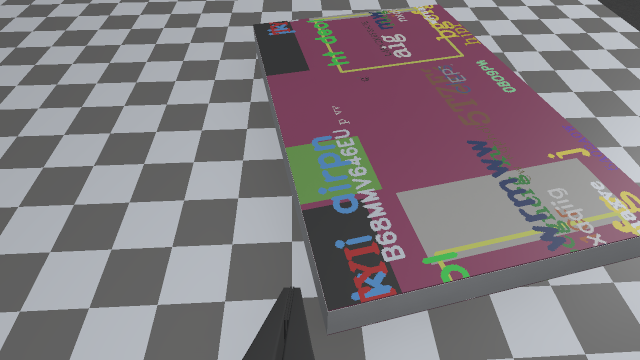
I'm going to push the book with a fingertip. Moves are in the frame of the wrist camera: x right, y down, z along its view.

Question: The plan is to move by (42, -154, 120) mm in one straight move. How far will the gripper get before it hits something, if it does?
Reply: About 16 mm

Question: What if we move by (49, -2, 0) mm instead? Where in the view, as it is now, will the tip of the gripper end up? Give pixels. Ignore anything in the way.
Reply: (424, 296)
